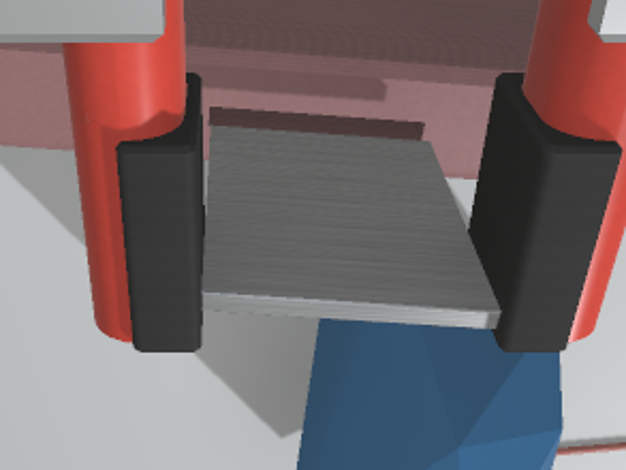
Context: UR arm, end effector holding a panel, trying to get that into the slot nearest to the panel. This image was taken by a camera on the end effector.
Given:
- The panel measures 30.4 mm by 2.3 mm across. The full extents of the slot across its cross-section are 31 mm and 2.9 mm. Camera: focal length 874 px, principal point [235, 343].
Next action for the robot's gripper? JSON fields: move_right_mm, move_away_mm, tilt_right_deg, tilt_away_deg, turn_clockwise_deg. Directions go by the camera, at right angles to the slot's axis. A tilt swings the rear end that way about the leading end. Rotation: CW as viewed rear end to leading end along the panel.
{"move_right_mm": 0.0, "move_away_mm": 0.0, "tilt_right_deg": 0, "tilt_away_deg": 0, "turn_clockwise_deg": 0}

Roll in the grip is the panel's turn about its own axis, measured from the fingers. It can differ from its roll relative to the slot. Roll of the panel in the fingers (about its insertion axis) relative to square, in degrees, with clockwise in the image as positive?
4°

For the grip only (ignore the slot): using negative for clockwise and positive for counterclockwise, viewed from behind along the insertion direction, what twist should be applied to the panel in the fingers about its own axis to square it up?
4°

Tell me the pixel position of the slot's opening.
[316, 124]

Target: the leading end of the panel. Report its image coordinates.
[319, 140]

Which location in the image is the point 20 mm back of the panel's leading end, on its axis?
[332, 210]

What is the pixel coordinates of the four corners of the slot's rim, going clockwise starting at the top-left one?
[209, 106], [425, 122], [421, 141], [208, 125]

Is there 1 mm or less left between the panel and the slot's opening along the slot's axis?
No

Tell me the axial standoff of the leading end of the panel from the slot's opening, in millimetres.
6 mm

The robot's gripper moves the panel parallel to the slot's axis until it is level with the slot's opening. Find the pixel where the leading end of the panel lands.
[316, 124]

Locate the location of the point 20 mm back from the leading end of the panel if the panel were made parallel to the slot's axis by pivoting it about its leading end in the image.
[332, 209]

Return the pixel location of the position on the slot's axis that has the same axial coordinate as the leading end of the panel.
[319, 140]
